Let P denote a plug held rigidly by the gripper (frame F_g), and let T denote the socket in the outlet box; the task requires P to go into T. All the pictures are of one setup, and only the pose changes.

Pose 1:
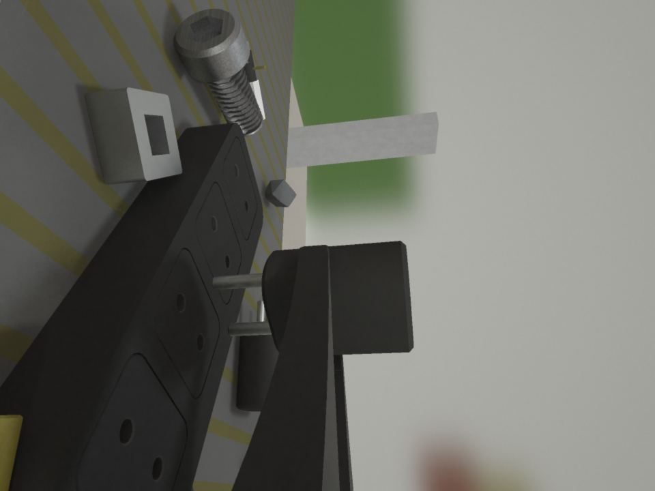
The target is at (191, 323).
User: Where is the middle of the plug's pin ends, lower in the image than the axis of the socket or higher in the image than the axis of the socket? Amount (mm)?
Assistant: higher, 4.5 mm
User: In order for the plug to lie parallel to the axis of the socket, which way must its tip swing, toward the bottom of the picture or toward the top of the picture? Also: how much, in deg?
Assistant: down, 0.4°
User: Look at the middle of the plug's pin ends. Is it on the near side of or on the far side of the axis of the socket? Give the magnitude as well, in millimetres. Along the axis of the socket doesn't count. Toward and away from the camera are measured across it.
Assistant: far side, 3.9 mm
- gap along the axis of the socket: 8.7 mm

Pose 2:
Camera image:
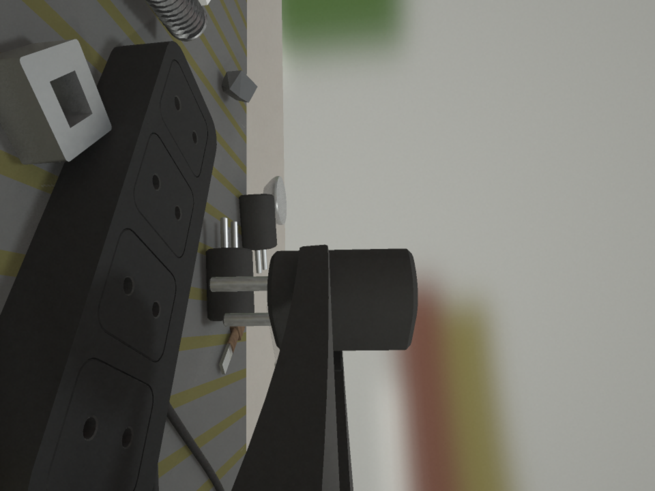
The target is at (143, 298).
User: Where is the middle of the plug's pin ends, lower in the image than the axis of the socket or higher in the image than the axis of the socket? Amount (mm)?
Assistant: lower, 2.4 mm
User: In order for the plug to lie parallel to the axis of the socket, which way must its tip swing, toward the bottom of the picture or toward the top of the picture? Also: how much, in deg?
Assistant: down, 1.3°
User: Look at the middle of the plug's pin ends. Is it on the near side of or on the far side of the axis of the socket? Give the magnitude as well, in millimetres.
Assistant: near side, 1.7 mm
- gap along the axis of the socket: 25.5 mm

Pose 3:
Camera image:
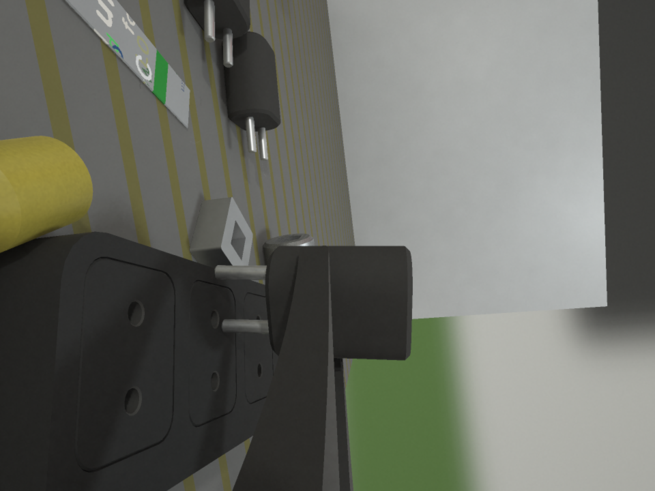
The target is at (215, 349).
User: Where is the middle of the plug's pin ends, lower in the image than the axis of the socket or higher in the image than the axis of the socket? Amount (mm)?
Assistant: higher, 15.5 mm
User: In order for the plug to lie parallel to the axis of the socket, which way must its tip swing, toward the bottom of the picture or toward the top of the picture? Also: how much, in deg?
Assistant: down, 5.1°
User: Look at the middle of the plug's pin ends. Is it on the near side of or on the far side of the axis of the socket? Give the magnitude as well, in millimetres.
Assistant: far side, 1.2 mm
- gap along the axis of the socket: 1.4 mm

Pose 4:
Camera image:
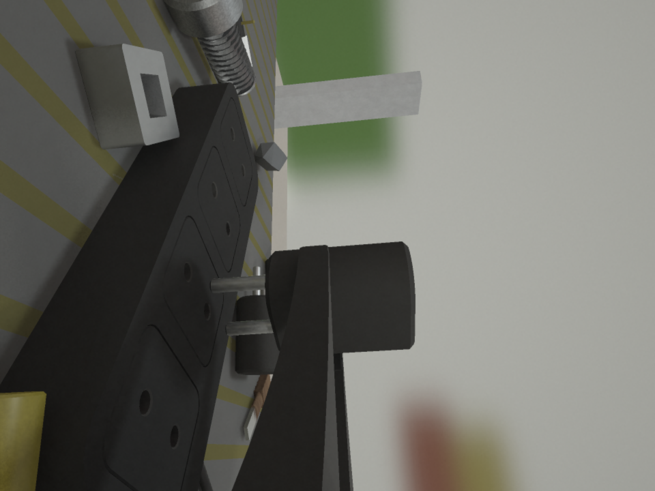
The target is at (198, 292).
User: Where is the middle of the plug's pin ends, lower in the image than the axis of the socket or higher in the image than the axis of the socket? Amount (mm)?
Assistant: lower, 5.5 mm
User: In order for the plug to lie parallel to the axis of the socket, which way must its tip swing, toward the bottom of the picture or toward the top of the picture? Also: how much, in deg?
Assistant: 0.0°
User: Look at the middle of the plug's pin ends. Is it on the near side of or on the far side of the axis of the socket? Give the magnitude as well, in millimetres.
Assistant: far side, 3.7 mm
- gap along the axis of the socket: 5.3 mm

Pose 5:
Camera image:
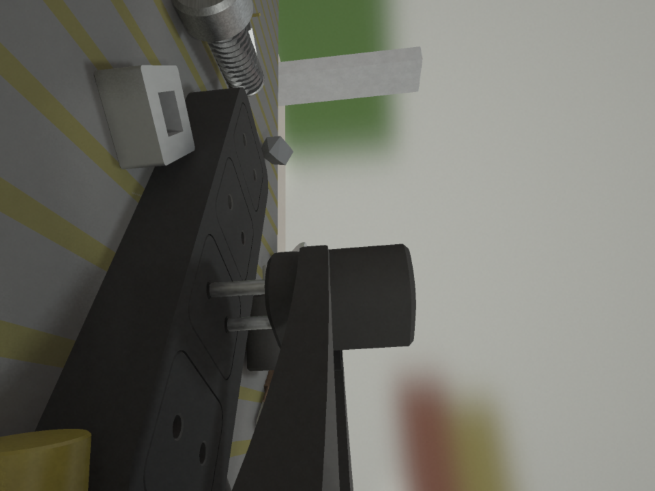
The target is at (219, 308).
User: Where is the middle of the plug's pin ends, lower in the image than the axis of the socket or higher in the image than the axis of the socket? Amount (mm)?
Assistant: 0.0 mm
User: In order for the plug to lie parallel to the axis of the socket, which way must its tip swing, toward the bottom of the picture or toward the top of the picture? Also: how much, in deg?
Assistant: 0.0°
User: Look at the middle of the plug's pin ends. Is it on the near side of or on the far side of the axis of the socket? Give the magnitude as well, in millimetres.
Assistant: 0.0 mm
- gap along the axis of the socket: 0.2 mm

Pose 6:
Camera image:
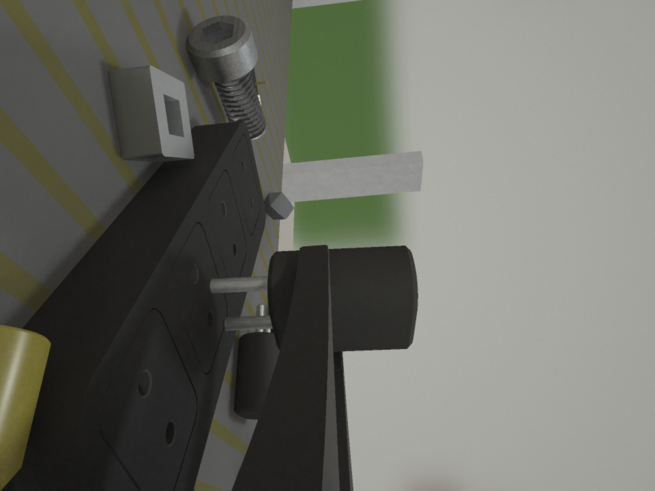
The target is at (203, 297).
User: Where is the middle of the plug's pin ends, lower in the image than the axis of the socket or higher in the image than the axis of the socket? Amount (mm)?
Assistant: lower, 2.9 mm
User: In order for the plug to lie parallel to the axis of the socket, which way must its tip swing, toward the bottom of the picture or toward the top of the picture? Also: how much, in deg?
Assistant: down, 1.6°
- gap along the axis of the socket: 4.6 mm

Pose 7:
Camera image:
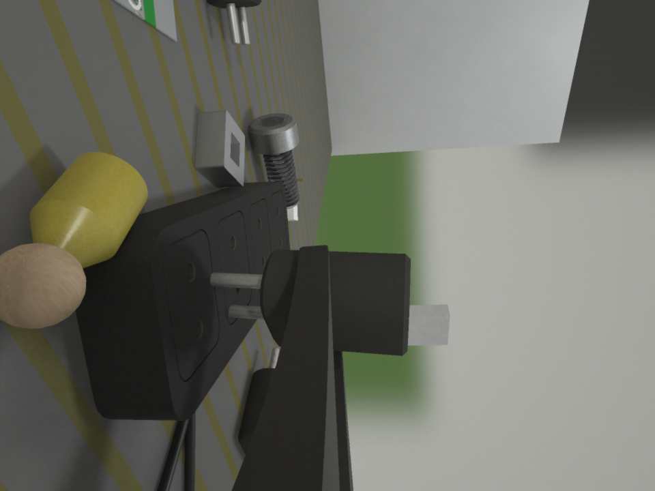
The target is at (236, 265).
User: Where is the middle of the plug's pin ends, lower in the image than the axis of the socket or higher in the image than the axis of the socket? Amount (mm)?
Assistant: lower, 10.9 mm
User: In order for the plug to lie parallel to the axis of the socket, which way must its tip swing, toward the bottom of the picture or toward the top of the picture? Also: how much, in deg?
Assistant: down, 4.0°
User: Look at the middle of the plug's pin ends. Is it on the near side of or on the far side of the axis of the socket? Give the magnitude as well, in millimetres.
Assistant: near side, 31.8 mm
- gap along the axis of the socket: 5.8 mm

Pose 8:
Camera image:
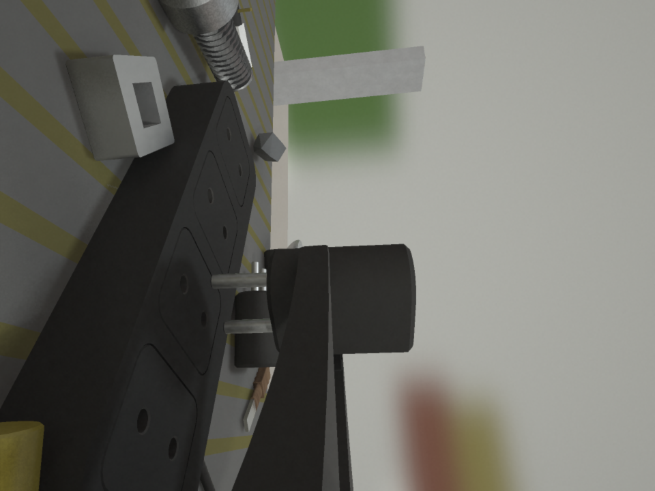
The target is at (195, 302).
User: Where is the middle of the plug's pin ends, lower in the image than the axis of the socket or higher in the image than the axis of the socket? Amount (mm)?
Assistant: lower, 1.3 mm
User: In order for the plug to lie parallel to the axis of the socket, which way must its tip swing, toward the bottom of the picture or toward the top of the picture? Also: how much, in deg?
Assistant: down, 1.4°
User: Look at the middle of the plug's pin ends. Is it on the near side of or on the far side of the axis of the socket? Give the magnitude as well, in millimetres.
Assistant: far side, 1.7 mm
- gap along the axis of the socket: 6.9 mm
